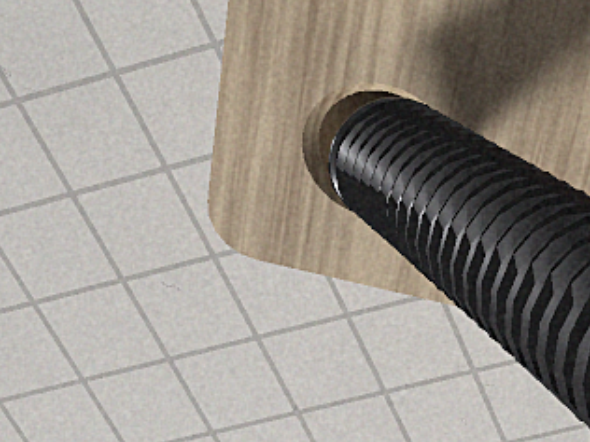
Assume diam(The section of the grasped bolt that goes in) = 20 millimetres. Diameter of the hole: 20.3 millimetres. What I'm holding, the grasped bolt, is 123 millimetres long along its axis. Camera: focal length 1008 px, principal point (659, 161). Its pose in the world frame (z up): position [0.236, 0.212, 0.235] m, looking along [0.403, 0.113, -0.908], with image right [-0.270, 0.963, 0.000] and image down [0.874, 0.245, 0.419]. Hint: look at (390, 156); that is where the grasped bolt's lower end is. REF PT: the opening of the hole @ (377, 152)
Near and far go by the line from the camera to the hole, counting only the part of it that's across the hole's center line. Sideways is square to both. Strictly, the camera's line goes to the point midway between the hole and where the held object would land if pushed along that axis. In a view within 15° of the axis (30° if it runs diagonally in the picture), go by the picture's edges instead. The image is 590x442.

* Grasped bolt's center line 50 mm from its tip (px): (540, 265)
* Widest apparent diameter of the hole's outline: 128 px
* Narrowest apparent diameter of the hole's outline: 109 px
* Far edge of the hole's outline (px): (349, 199)
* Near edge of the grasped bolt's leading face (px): (410, 102)
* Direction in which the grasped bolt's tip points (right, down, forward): [-0.56, -0.25, 0.79]
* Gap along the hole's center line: 7.9 mm
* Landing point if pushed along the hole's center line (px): (401, 136)
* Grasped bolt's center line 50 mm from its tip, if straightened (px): (279, 345)

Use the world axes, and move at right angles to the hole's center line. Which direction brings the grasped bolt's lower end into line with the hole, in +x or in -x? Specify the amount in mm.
+x, 4.0 mm

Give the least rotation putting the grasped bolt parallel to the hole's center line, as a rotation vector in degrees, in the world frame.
[31, 15, 0]

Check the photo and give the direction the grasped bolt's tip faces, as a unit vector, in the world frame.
[0.25, -0.51, -0.82]

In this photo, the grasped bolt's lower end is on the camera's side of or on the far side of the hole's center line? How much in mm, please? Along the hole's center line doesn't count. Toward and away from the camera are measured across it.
Camera's side, 4.8 mm

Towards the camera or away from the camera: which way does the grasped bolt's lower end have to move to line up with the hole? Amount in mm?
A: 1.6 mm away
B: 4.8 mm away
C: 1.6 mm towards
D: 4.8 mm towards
B

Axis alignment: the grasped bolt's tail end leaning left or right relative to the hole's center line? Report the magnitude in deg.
Right, 24°

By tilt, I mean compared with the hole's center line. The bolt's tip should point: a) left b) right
b

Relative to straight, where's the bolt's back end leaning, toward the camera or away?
It's leaning toward the camera.

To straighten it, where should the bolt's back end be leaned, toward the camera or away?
It should be leaned away from the camera.

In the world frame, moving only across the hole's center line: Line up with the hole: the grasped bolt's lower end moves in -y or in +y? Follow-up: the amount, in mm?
-y, 3.4 mm
